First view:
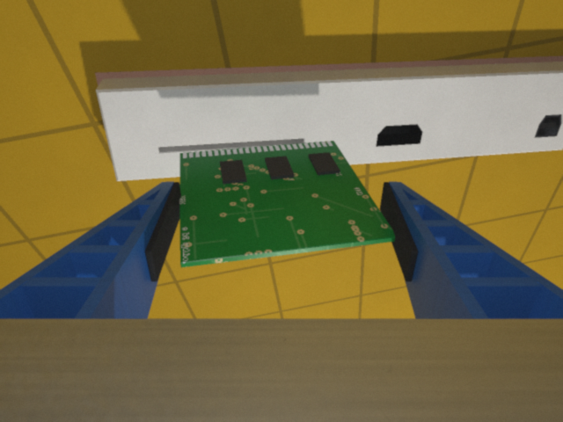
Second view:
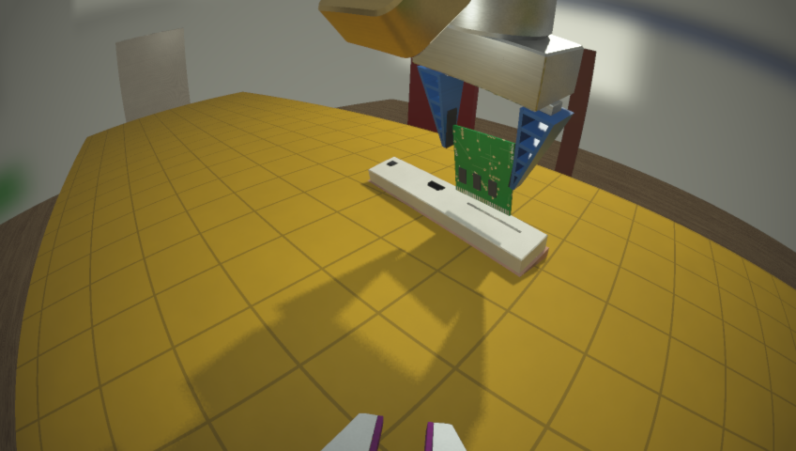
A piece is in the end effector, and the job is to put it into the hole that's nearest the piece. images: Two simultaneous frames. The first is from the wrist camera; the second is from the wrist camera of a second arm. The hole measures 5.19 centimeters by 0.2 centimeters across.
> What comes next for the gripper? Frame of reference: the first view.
Tilt the piece's rear end 3° to the near side, pivoting on its leading end. Shift the piece 8.5 mm left and 2.2 mm to the far side. Then guide it straight in.
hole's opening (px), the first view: [233, 145]
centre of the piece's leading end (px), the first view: [259, 148]
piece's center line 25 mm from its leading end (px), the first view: [272, 187]
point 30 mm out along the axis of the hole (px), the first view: [240, 186]
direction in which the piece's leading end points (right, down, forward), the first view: [-0.19, -0.57, 0.80]
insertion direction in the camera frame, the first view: [-0.16, -0.53, 0.83]
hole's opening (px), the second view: [492, 216]
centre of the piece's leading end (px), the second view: [481, 201]
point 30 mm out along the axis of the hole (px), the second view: [494, 182]
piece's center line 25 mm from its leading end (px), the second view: [482, 171]
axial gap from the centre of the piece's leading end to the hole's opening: 11.7 mm
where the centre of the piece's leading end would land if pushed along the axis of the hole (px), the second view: [481, 214]
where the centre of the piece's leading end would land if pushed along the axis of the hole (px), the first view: [255, 134]
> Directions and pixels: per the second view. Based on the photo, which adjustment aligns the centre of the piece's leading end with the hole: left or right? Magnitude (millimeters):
right, 8.5 mm
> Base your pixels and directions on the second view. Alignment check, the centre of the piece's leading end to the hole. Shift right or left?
right
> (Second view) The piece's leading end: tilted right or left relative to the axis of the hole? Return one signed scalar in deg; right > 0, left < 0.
0
